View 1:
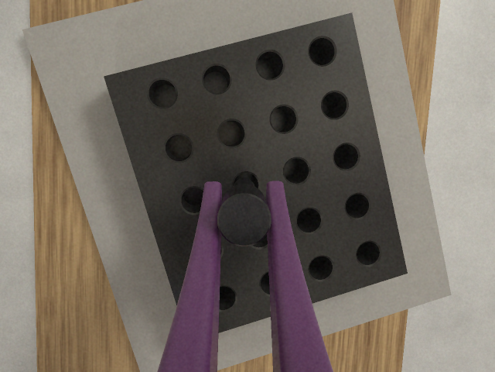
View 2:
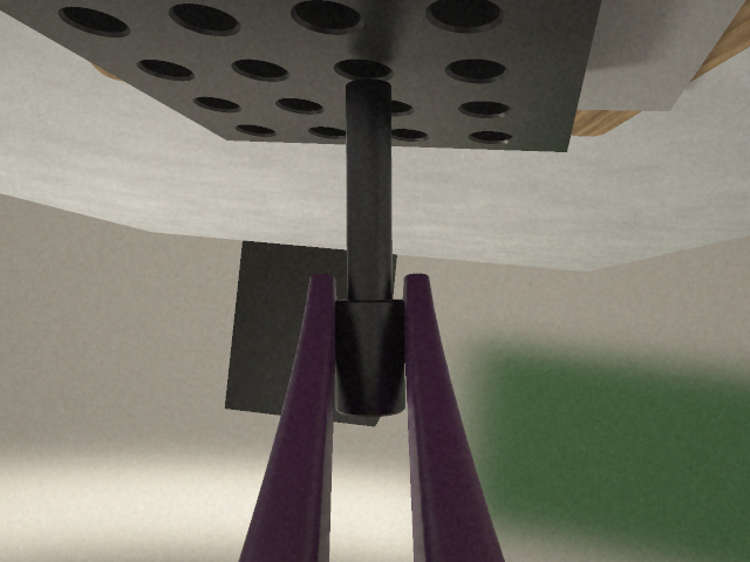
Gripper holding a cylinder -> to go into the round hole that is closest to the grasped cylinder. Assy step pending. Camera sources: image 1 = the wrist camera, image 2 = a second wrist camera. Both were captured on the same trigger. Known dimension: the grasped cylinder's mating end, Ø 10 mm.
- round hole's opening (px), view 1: [246, 185]
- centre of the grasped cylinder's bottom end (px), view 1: [244, 188]
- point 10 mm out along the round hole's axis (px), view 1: [248, 188]
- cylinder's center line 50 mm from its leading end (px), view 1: [244, 207]
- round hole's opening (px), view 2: [363, 71]
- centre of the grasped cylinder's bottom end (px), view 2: [368, 86]
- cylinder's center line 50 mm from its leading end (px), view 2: [369, 313]
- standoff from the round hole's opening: 3.6 mm
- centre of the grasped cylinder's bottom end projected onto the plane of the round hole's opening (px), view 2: [370, 70]
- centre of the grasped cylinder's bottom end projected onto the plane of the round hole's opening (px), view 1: [243, 187]
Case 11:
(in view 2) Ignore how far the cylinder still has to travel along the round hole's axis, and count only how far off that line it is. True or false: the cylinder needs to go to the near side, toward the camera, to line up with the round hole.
False
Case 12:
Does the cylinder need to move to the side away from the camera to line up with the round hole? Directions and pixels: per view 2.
Yes
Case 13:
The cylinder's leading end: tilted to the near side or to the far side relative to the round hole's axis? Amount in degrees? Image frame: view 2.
near side, 1 deg
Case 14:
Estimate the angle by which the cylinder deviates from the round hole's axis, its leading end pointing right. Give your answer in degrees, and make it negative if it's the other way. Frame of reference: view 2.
-6
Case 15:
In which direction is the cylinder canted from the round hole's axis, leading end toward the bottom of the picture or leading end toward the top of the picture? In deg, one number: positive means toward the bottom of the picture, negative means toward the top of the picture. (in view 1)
+1
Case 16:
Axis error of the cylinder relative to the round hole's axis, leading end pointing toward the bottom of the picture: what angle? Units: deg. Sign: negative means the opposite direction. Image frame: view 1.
+1
